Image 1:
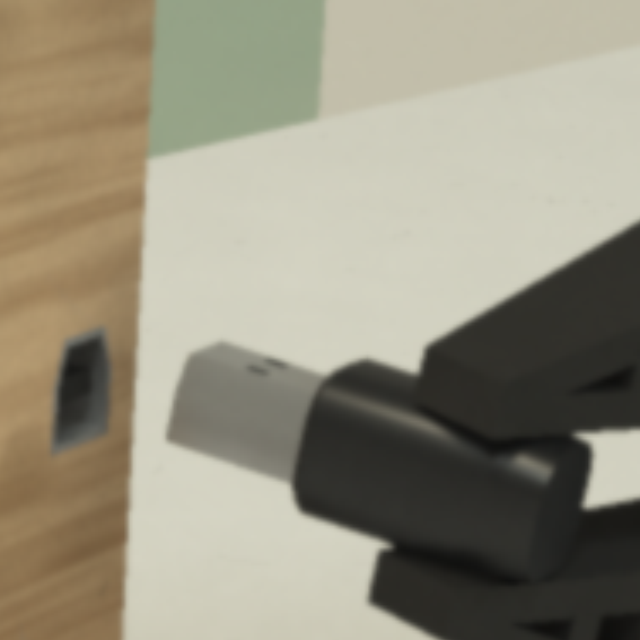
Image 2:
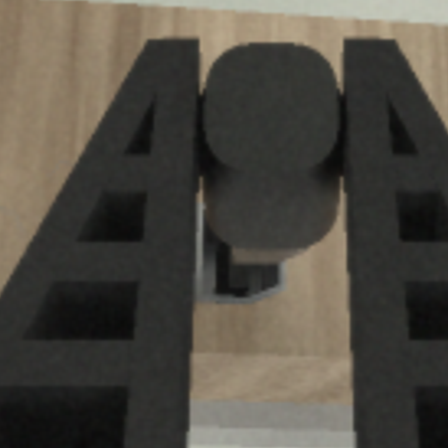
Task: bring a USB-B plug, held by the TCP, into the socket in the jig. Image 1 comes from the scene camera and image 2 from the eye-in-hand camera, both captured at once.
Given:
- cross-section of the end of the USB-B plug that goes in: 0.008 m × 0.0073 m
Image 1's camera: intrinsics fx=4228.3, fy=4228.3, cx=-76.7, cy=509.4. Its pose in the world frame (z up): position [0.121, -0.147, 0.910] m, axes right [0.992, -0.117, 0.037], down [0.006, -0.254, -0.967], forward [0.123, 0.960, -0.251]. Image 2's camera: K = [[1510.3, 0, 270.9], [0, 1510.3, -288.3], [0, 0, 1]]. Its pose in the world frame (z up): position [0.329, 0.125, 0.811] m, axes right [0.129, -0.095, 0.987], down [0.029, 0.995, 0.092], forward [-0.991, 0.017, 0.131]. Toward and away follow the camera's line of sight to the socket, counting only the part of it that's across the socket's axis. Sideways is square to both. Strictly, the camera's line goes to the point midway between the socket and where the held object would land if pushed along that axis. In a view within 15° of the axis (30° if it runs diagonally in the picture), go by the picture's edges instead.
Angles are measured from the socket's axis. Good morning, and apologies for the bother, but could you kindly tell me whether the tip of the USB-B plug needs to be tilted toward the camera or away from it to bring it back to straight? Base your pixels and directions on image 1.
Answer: Away
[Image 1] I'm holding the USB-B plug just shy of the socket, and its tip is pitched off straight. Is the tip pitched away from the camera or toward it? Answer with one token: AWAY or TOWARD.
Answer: TOWARD
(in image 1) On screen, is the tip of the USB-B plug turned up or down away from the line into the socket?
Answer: up
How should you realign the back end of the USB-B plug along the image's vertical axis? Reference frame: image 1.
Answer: Tilt it up
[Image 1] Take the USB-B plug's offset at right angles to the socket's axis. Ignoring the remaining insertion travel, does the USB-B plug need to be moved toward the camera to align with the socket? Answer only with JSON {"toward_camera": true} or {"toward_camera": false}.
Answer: {"toward_camera": false}
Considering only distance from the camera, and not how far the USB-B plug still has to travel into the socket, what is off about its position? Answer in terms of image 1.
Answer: It is too close to the camera
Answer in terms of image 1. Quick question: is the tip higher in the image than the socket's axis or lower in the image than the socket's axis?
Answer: Higher
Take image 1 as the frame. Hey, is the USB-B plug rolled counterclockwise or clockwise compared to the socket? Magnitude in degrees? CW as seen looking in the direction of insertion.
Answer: 0°
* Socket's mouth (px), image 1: (82, 388)
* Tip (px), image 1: (194, 388)
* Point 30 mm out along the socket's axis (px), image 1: (423, 443)
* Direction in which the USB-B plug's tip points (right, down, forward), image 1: [-0.85, -0.31, 0.42]
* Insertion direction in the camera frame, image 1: [-0.87, -0.16, 0.47]
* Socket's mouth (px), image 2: (240, 253)
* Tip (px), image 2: (271, 221)
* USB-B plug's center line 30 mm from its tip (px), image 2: (271, 113)
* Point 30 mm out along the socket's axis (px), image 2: (289, 157)
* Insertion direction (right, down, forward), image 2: [-0.16, 0.57, 0.81]
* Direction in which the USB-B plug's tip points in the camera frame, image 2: [0.00, 0.57, 0.82]
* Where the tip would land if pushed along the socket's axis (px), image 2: (255, 251)
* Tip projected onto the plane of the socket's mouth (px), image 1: (81, 370)
